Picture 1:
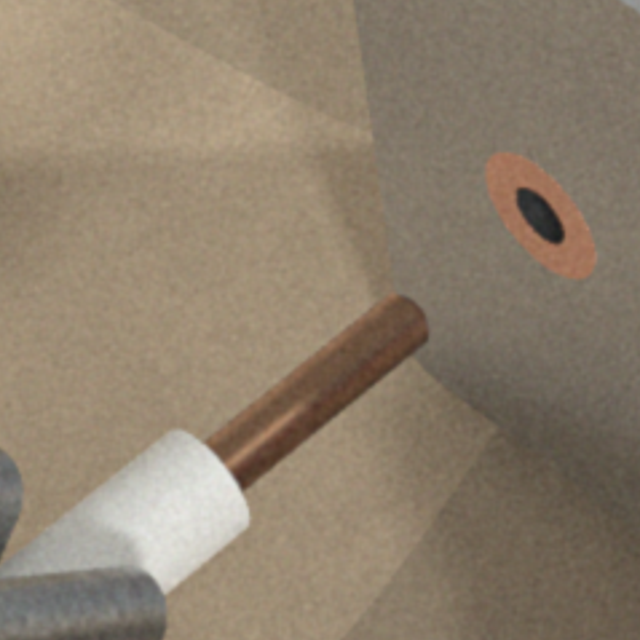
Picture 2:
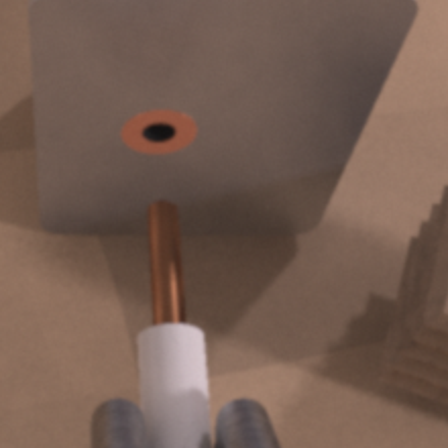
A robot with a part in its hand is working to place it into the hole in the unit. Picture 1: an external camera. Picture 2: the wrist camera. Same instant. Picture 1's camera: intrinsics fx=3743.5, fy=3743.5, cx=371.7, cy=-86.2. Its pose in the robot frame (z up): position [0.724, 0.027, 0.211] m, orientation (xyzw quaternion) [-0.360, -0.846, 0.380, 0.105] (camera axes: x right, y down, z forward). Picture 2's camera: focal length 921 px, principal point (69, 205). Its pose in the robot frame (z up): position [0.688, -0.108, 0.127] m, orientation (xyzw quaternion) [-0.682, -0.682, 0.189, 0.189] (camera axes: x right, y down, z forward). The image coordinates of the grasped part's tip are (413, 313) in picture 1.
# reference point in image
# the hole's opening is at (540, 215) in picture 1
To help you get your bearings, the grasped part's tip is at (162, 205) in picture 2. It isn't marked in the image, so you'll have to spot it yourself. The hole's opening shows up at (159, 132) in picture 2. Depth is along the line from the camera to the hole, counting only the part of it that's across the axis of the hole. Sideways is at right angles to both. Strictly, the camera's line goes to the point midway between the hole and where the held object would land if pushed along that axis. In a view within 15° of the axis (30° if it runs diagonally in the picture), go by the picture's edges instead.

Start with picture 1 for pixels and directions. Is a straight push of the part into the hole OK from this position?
Yes. It's lined up and straight, so guide it straight in.
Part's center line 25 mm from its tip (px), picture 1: (123, 547)
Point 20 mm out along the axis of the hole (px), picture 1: (320, 393)
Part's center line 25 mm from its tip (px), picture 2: (173, 394)
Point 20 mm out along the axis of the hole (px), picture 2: (167, 265)
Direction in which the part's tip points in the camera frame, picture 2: [0.00, -0.86, 0.51]
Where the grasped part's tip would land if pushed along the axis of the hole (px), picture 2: (158, 131)
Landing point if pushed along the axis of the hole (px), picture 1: (538, 212)
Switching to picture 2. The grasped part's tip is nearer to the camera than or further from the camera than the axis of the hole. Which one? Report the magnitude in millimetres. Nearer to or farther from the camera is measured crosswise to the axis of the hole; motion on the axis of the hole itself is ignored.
Nearer, 0.2 mm
